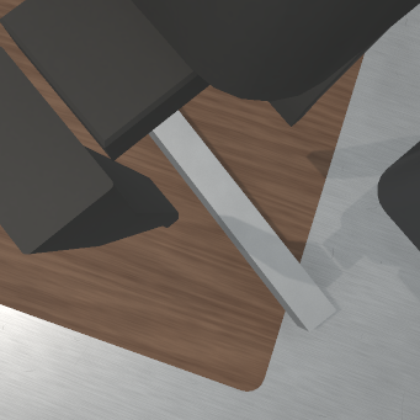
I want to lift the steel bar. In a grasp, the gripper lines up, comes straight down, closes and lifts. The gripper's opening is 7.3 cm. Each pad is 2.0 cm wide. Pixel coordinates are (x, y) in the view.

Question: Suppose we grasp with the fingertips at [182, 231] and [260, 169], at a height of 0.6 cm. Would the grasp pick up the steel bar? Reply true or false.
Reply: true
